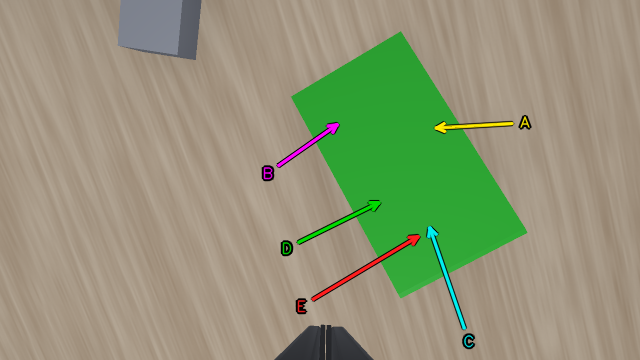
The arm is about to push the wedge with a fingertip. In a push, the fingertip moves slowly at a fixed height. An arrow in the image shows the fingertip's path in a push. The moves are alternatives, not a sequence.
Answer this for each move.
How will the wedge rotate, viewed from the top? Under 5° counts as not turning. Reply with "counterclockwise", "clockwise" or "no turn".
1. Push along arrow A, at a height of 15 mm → counterclockwise
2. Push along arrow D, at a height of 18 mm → no turn
